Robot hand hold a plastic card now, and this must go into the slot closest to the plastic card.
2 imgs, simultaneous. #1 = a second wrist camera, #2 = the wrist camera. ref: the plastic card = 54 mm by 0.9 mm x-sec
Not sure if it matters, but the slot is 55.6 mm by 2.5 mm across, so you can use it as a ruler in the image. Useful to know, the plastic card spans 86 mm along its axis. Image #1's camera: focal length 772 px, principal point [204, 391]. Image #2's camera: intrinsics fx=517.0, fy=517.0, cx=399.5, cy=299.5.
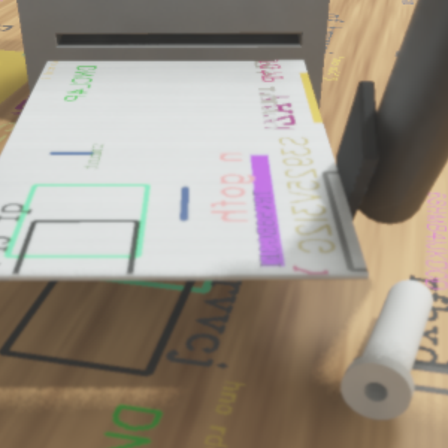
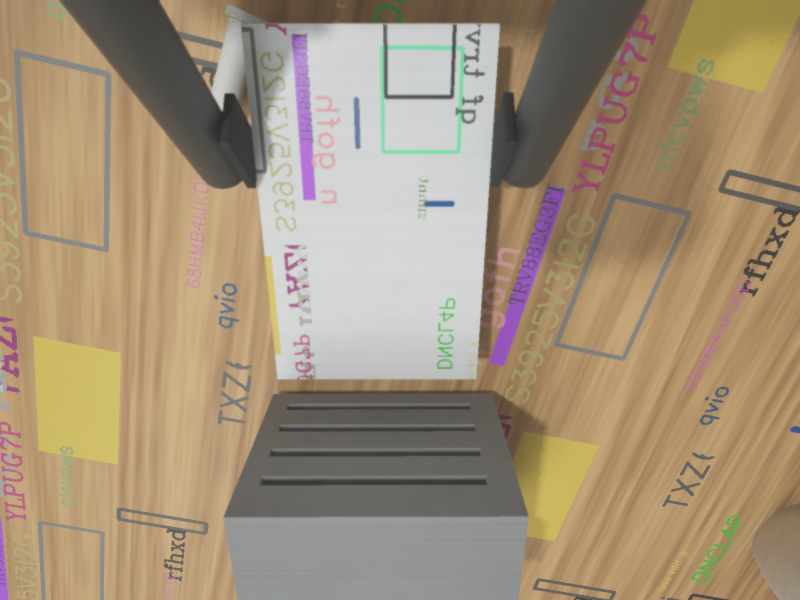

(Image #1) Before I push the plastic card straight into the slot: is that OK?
Yes. It's lined up and straight, so guide it straight in.
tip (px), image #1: [175, 62]
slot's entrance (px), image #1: [178, 40]
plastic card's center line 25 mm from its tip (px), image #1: [171, 105]
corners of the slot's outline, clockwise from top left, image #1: [55, 34], [301, 33], [300, 45], [57, 46]
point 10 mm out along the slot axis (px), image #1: [177, 53]
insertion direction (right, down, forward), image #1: [0.00, -0.64, 0.77]
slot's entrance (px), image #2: [377, 427]
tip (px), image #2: [377, 378]
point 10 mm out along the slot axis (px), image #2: [376, 398]
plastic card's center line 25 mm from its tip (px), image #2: [375, 293]
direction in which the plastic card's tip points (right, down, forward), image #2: [0.00, 0.92, 0.38]
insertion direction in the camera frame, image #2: [0.00, 0.92, 0.38]
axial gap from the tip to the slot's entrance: 16.1 mm
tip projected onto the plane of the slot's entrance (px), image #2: [378, 427]
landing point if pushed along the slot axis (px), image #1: [177, 40]
